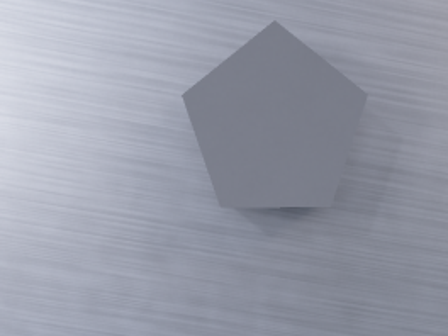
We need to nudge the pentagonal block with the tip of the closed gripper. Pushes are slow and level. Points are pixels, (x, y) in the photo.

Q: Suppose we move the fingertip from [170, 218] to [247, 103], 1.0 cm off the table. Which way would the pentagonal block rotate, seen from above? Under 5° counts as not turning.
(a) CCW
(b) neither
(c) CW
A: c

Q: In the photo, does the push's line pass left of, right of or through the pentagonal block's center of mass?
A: Left of it

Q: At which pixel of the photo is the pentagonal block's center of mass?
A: [274, 129]

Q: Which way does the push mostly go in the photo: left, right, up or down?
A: up
